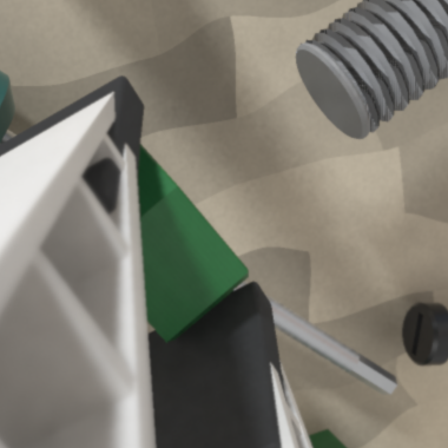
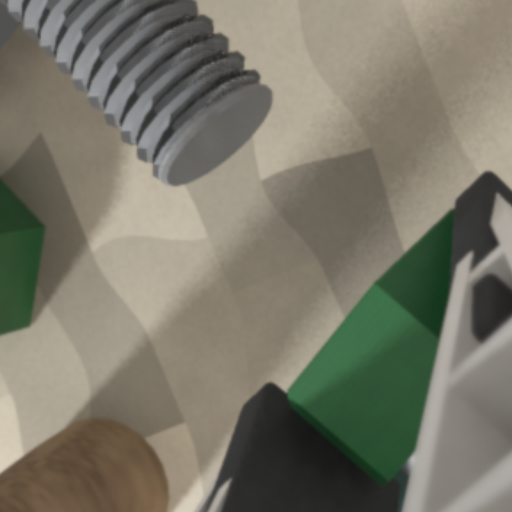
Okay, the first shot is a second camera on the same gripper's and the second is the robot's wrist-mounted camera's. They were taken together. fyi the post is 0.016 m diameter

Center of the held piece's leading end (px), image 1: (187, 200)
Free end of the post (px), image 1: (328, 94)
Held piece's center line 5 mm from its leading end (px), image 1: (158, 224)
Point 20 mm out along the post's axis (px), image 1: (210, 179)
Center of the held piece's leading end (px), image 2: (368, 310)
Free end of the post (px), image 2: (220, 140)
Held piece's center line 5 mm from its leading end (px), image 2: (403, 340)
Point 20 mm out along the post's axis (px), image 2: (344, 279)
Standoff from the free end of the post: 24 mm
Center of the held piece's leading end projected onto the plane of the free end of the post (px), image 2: (217, 140)
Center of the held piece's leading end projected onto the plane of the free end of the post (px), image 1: (331, 95)
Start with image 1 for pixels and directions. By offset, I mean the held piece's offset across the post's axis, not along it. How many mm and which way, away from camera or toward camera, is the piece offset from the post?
1 mm toward the camera.
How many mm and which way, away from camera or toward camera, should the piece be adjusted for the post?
1 mm away from the camera.
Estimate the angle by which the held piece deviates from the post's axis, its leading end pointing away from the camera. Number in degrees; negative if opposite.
-6
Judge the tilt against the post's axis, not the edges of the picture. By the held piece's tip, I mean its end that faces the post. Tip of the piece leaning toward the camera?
Yes
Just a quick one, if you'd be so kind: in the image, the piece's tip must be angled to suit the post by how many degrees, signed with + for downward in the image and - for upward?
+5°
